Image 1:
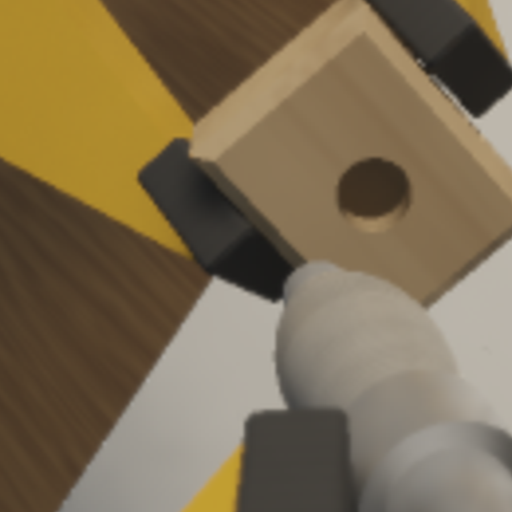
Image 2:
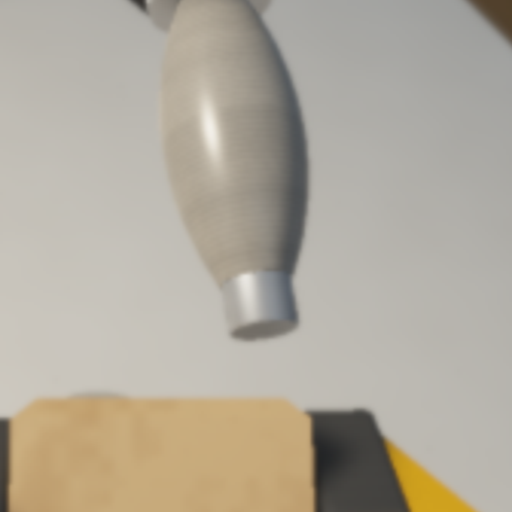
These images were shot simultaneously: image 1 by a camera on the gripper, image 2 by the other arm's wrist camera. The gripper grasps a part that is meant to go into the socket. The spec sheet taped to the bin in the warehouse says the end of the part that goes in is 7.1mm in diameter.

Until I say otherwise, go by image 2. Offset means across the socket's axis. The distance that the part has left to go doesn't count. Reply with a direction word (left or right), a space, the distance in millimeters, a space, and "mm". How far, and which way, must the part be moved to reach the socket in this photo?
left 10.0 mm
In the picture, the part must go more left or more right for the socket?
More left
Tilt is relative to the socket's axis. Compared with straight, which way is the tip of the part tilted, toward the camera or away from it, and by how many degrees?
Toward the camera, 6°
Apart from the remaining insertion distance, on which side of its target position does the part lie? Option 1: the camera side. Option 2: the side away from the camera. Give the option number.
2
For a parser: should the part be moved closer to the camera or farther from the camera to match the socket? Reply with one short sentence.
It should be moved closer to the camera.
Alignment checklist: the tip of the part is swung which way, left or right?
right
